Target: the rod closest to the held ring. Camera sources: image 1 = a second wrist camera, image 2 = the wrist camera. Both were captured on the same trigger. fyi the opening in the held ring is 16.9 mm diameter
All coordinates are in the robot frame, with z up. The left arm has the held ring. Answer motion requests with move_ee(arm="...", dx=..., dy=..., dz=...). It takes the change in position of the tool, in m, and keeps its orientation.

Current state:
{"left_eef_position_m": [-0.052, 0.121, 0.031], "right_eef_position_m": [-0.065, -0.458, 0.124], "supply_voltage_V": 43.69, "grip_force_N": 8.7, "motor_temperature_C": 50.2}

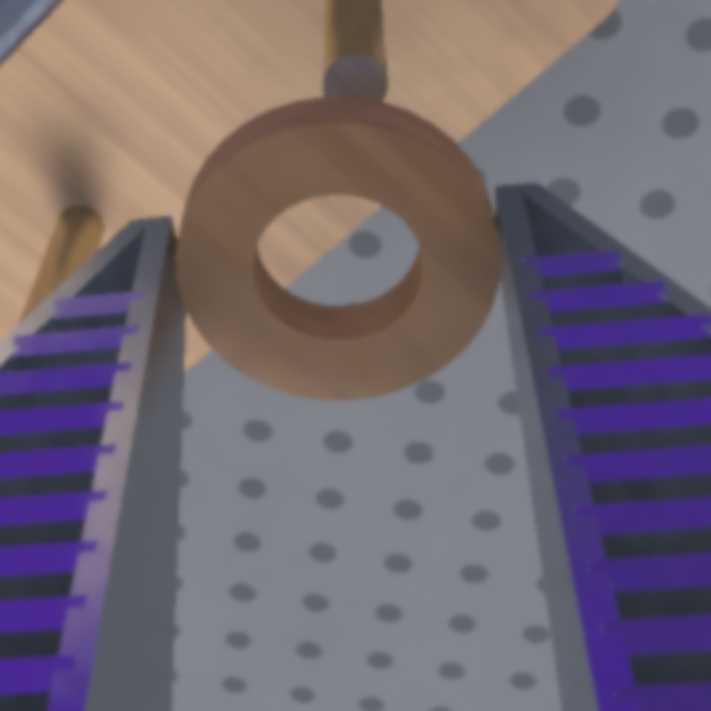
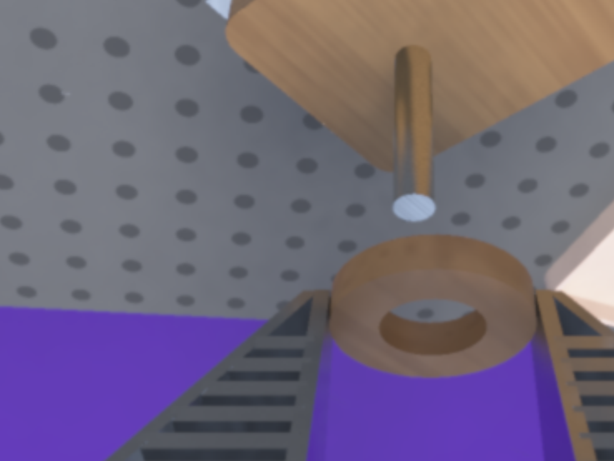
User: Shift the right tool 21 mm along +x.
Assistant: move_ee(arm="right", dx=0.021, dy=0.000, dz=0.000)
